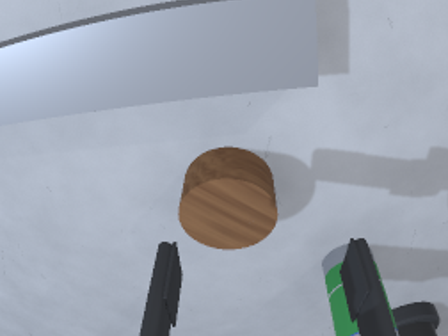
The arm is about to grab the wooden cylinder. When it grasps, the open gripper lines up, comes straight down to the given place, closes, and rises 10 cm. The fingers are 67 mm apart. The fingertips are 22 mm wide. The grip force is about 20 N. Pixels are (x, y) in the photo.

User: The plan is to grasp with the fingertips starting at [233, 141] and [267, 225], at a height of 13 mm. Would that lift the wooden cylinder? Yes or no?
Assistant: Yes
